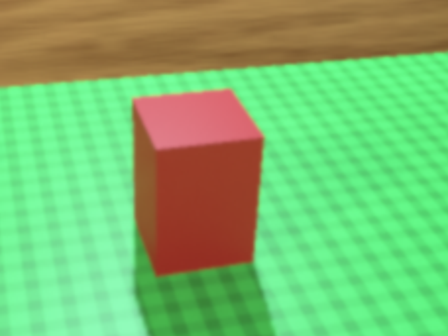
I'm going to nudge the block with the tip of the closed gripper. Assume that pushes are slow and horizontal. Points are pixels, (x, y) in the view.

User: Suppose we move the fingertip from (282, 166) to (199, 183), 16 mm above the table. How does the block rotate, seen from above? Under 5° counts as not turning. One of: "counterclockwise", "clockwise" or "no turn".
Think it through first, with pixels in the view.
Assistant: In the view, it goes mostly left.
The center of mass is at (193, 181). Projected to the push's height, it's at (193, 208).
The push's line passes above the center of mass.
Pushing left, above the center of mass, turns it counterclockwise.
Answer: counterclockwise
